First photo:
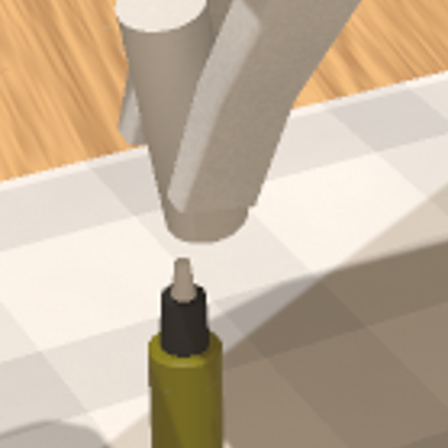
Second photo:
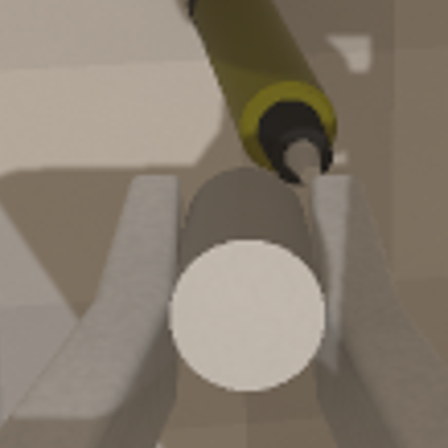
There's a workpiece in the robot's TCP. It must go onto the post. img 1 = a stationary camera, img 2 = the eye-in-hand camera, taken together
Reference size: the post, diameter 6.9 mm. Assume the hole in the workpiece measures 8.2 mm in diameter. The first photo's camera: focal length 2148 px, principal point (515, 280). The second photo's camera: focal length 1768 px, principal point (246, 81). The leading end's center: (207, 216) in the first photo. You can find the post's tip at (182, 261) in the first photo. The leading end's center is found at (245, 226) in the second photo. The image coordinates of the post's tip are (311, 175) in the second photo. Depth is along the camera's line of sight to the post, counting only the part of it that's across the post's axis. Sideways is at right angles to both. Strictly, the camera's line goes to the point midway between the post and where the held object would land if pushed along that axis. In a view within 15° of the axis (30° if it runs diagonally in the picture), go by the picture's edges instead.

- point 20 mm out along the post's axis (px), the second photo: (350, 256)
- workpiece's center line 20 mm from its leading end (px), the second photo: (246, 270)
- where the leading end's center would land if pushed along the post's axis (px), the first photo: (208, 289)
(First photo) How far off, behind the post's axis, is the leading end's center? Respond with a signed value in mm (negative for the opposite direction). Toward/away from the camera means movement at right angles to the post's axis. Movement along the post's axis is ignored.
-7
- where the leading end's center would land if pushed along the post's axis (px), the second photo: (229, 180)
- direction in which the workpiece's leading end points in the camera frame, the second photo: [0.00, -0.10, 1.00]
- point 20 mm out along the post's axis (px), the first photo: (178, 134)
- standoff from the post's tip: 12 mm
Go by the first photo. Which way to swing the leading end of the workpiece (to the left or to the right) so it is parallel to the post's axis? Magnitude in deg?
8° left
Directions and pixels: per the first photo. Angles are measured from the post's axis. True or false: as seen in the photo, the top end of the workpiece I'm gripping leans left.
True
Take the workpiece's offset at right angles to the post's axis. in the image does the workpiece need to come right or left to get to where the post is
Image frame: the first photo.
left
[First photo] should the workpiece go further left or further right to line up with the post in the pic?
further left
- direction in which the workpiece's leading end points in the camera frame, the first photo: [0.05, 0.70, 0.72]
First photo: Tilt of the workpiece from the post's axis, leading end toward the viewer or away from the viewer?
away
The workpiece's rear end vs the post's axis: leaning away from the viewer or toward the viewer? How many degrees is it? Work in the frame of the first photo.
12° toward
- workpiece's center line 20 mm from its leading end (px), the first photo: (182, 101)
